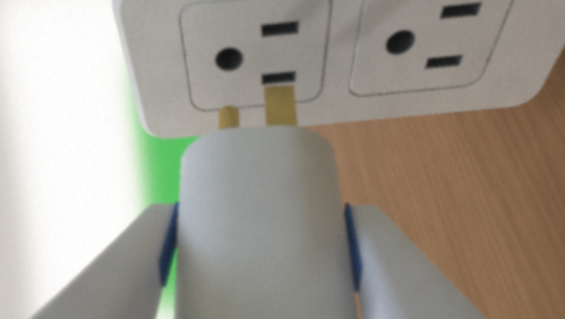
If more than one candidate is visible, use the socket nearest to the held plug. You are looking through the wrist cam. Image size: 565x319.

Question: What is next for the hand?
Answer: Tilt the held plug's rear end 4° right, pivoting on its tip. Move the held plug 1.8 mm right and 8.1 mm toward the camera. Then slide it straight in.
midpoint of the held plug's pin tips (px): (255, 110)
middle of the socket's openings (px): (255, 56)
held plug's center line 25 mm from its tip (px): (258, 199)
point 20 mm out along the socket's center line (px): (264, 121)
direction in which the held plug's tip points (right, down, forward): [0.01, -0.85, 0.52]
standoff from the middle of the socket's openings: 7.8 mm
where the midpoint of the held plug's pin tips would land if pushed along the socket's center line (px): (252, 86)
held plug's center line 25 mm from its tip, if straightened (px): (266, 197)
